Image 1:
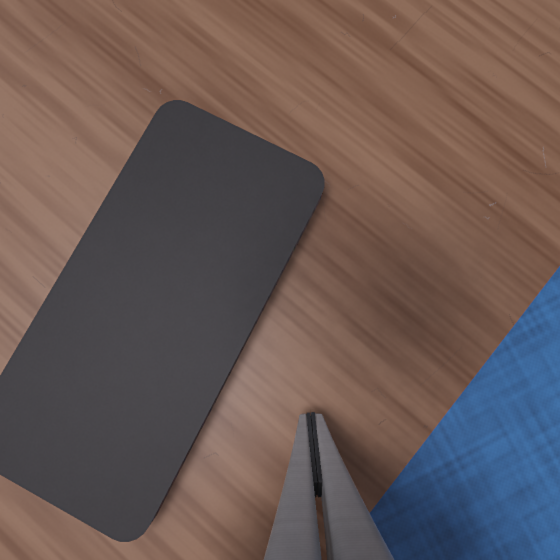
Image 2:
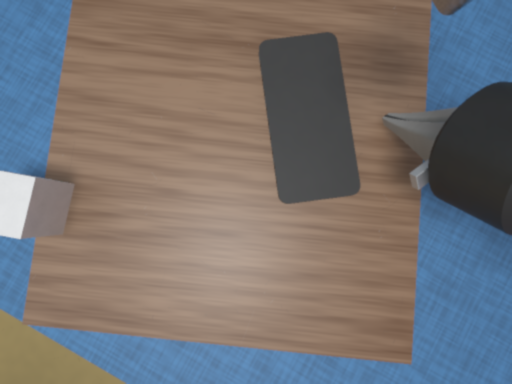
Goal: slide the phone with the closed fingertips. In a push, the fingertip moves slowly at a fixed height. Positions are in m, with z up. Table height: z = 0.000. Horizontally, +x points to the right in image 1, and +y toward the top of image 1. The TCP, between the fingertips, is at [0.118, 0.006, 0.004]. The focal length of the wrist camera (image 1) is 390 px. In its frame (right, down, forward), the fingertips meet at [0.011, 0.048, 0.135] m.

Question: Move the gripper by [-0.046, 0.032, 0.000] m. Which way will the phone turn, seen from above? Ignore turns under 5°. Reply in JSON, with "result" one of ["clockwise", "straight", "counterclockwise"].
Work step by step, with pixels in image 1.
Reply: The push goes from [310, 419] to [180, 327].
In image 1, it goes mostly left.
The center of mass is at [156, 305].
The push's line passes through the center of mass.
Pushing left, through the center of mass, slides it with almost no turn.
Answer: {"result": "straight"}
